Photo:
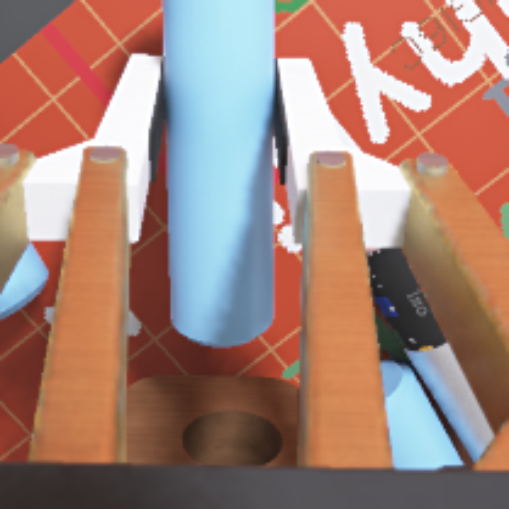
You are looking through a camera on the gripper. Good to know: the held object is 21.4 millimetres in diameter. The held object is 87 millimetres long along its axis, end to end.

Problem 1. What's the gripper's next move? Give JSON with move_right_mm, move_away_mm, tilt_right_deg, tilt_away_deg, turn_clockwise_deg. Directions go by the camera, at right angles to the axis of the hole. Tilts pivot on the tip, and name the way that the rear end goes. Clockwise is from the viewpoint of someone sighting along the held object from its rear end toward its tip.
{"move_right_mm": 2.7, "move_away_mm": 0.0, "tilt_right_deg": 2, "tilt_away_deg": 3, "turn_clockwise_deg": 0}
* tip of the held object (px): [222, 324]
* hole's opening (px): [232, 439]
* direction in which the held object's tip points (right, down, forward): [0.01, 0.98, 0.21]
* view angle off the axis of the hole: 57 deg
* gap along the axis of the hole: 26.1 mm
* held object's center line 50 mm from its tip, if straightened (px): [227, 89]
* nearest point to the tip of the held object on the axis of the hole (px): [235, 325]
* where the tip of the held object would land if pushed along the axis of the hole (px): [219, 438]
